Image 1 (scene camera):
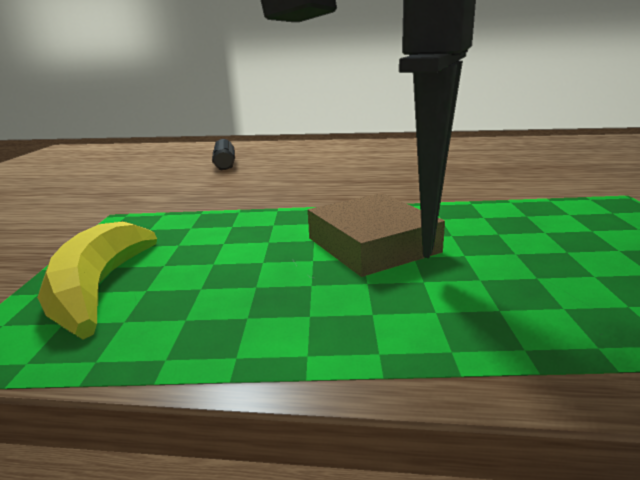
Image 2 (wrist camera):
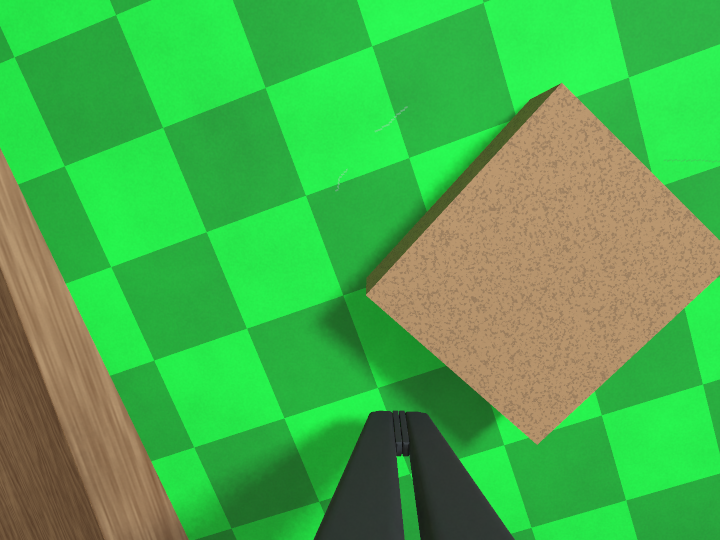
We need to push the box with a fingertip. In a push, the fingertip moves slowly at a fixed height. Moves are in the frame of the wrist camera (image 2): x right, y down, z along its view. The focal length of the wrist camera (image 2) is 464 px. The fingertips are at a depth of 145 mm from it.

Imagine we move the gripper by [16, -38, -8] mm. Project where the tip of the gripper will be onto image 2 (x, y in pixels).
[453, 297]

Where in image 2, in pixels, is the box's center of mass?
[533, 269]

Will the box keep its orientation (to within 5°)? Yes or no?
No
